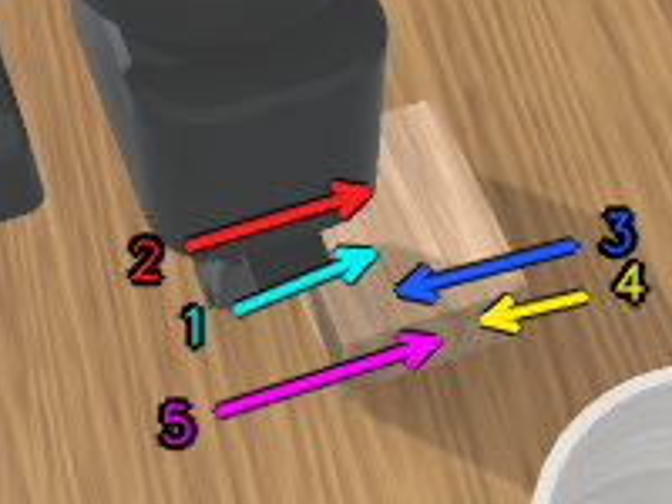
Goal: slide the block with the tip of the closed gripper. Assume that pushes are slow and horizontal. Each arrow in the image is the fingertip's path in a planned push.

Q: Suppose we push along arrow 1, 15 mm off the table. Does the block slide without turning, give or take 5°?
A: Yes
